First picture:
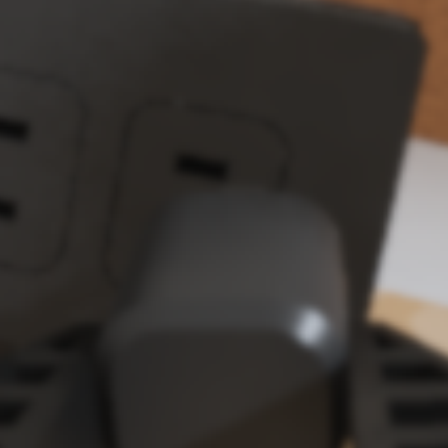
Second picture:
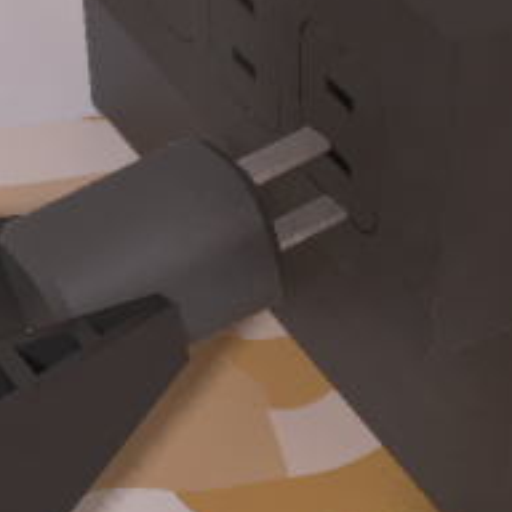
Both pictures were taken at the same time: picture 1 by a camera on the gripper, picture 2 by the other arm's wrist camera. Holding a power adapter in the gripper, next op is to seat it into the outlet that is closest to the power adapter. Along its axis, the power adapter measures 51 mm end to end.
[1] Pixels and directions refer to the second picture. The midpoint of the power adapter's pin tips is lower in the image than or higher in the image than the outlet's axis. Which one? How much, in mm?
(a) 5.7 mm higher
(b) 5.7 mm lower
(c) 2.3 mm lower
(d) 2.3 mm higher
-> b
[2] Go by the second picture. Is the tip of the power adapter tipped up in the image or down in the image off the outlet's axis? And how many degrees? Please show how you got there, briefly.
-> Tip at (329, 171)
50 mm back along its center line: (44, 313)
If it were straight, that would be at (35, 275)
The difference has a component of 39.0 px down in the image
At about 6.82 px/mm, that's 39.0 / 6.82 = 5.7 mm
Its tail end leans asin(5.7 / 50) = 7° that way, so its tip points up in the image
Final answer: up, 7°
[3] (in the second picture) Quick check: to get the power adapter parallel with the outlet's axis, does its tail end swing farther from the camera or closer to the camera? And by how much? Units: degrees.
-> closer, 6°
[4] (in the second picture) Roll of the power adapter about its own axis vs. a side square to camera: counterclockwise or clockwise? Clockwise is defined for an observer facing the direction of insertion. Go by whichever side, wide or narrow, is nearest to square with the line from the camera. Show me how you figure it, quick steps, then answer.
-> Across its tip, its midline runs from (320, 132) to (339, 208)
Square to the camera, that would run from (309, 129) to (350, 212)
So it's rolled about 33° clockwise
Final answer: clockwise
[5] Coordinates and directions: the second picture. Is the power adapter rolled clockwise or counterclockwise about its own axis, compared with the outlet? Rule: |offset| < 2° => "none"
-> counterclockwise
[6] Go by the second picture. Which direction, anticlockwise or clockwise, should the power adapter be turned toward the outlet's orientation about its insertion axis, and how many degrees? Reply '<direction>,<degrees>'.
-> clockwise,13
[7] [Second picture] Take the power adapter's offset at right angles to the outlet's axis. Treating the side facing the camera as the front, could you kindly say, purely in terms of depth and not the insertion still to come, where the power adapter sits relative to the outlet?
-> In front of it
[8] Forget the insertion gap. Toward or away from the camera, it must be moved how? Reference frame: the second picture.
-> Away from the camera
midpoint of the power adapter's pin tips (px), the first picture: (247, 230)
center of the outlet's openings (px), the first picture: (194, 208)
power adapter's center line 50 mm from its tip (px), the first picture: (221, 409)
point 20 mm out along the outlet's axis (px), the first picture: (182, 241)
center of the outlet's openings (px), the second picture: (338, 129)
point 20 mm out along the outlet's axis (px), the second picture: (227, 167)
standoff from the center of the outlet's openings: 6.6 mm
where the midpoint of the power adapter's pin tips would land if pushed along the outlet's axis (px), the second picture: (365, 158)
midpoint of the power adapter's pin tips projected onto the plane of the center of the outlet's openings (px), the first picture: (248, 219)
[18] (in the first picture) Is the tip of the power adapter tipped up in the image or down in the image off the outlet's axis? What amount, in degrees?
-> up, 8°
